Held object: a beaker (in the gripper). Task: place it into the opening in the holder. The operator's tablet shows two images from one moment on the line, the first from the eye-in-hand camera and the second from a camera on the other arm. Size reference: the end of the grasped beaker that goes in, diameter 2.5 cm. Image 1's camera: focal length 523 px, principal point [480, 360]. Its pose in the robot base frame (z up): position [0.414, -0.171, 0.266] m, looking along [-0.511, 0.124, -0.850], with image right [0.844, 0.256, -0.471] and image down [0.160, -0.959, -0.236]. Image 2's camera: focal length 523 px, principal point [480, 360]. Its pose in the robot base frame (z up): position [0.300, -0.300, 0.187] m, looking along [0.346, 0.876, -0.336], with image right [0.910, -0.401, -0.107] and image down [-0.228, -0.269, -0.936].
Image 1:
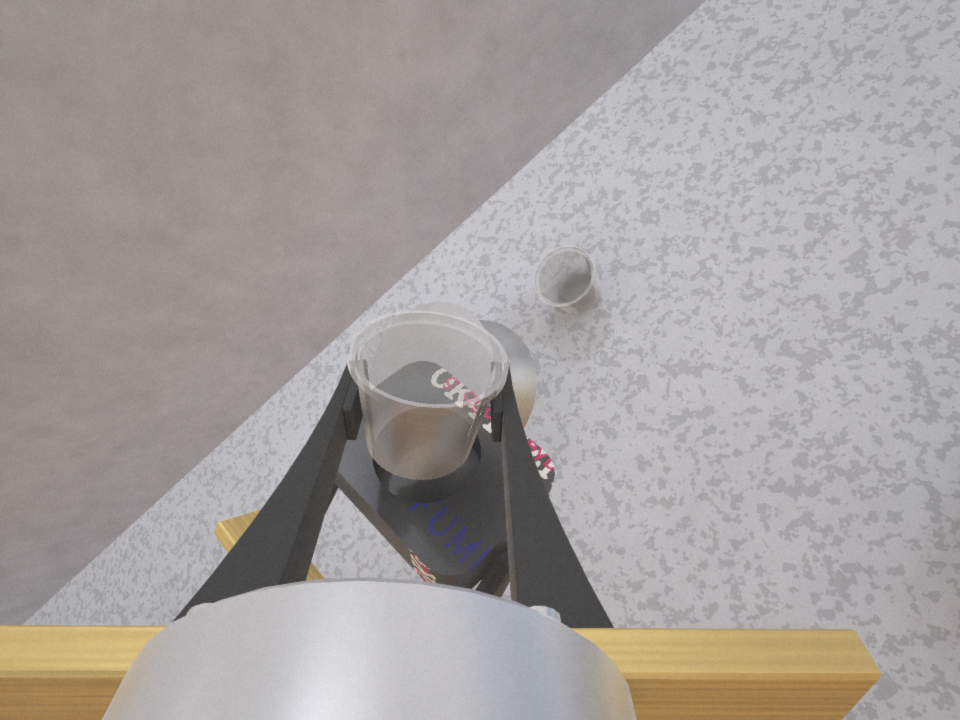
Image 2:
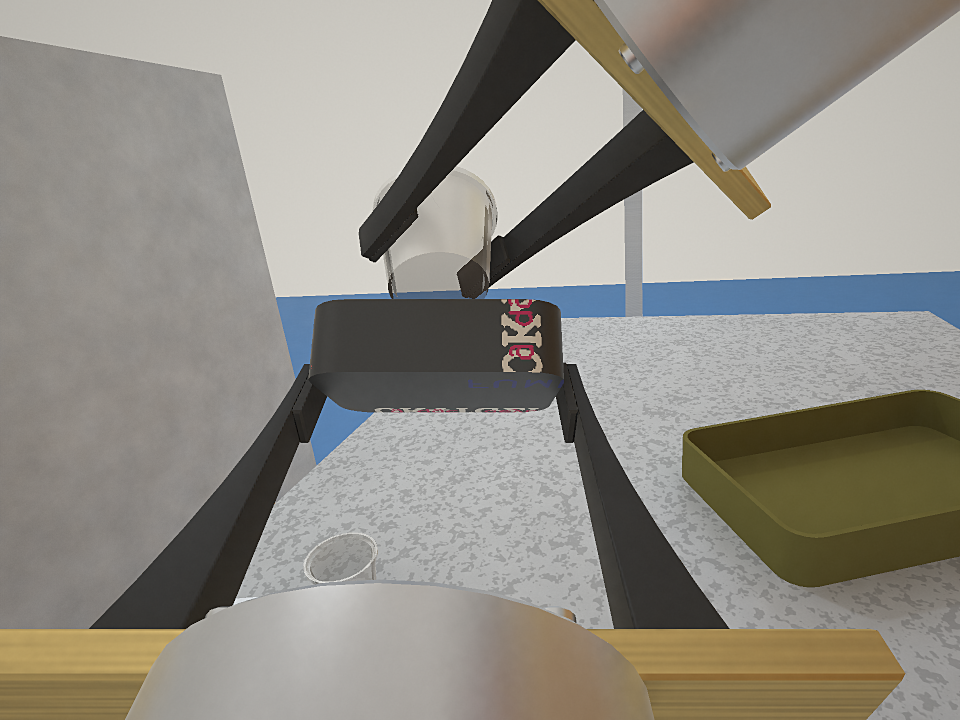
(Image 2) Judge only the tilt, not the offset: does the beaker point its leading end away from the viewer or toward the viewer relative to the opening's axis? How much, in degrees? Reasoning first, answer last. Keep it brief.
Leading end at [438, 288]
20 mm back along its center line: [436, 230]
If it were straight, that would be at [440, 217]
The difference has a component of 11.1 px away from the viewer
At about 2.04 px/mm, that's 11.1 / 2.04 = 5.4 mm
Its tail end leans asin(5.4 / 20) = 16° that way, so its leading end points toward the viewer
Answer: 16 deg toward
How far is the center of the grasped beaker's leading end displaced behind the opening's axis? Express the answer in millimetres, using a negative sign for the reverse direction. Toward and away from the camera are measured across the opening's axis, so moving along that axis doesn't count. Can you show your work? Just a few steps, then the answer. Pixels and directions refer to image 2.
Image 2: leading end at [438, 288], opening at [434, 331]
Image 1: leading end at [419, 439], opening at [427, 451]
Let g be the gap along the axis, d the offset away from image 2's camera, and s the offset to the right in image 2
s ≈ 0.7 mm
In image 2 it looks 10.8 mm out along the axis: 0.94 g - 0.34 d = 10.8
In image 1 it looks 3.1 mm out along the axis: 0.49 g + 0.58 d - 0.65 s = 3.1
Solving: g = 10.5 mm, d = -2.7 mm
Answer: -2.7
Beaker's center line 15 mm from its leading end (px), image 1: [425, 392]
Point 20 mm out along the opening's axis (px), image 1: [422, 408]
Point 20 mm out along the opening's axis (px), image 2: [436, 258]
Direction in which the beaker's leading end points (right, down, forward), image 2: [0.08, 0.84, -0.54]
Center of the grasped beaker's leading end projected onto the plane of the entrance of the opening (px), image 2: [437, 327]
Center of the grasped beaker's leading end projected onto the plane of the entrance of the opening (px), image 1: [422, 460]
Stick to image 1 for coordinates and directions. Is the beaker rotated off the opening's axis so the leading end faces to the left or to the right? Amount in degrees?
10 deg left
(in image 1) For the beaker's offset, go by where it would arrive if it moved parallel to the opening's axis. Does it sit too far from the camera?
No.
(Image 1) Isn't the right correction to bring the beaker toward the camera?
No
